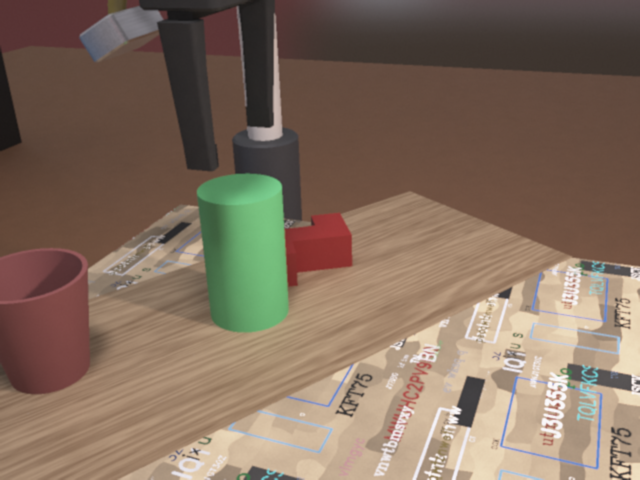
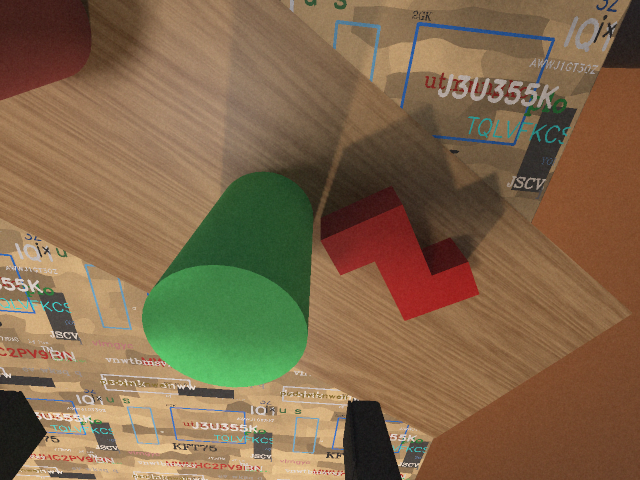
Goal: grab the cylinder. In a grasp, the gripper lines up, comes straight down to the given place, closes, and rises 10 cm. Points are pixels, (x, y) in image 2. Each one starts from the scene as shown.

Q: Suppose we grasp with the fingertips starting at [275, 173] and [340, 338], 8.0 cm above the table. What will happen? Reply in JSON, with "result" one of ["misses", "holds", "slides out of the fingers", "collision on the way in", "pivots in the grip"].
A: {"result": "slides out of the fingers"}

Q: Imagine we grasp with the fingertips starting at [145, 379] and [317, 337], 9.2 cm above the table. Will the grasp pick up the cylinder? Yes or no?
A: No

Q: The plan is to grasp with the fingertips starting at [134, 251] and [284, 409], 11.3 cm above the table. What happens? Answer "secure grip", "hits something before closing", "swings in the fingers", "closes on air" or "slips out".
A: closes on air

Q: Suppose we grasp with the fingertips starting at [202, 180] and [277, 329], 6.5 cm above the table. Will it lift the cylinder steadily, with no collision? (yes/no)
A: yes

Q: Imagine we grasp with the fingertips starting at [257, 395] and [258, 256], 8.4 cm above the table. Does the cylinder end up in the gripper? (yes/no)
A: no

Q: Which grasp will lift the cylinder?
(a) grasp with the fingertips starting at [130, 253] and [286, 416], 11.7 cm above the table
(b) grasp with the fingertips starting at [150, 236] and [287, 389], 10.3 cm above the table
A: (b)

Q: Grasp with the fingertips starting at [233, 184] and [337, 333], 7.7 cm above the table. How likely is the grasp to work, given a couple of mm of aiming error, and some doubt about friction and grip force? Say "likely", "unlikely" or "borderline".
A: borderline
